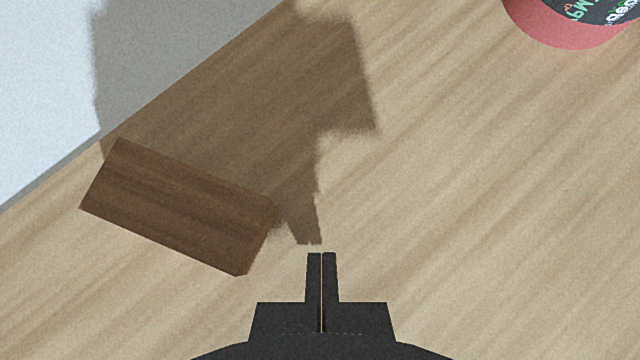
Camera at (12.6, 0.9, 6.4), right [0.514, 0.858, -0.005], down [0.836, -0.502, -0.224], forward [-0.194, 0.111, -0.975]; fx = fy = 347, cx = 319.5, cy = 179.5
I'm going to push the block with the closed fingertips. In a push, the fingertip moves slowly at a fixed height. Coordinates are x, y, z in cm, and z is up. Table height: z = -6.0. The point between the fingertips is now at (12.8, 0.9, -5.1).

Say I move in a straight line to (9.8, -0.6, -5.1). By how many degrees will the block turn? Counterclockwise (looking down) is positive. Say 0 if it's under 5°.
12

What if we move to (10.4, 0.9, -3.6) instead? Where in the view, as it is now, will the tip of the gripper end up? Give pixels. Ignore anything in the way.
(280, 195)

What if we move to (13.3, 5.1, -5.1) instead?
(439, 213)
